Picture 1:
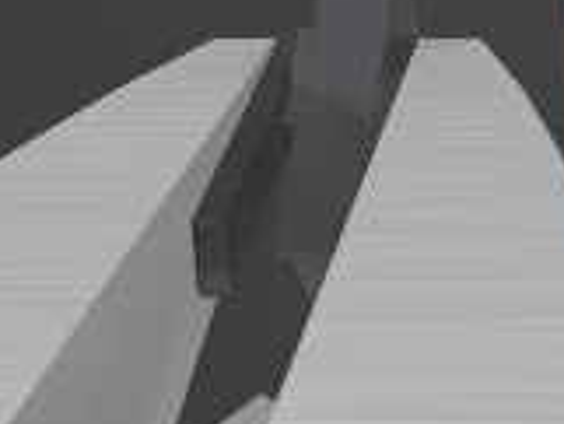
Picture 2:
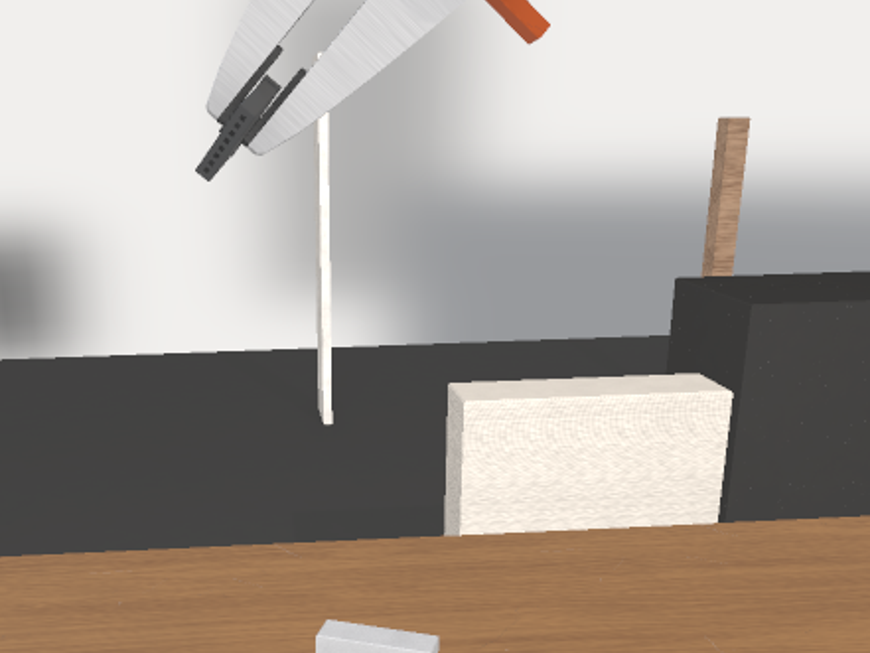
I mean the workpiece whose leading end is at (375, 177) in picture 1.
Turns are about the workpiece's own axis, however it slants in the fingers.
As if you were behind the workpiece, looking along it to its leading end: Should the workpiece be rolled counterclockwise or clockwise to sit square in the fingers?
Counterclockwise
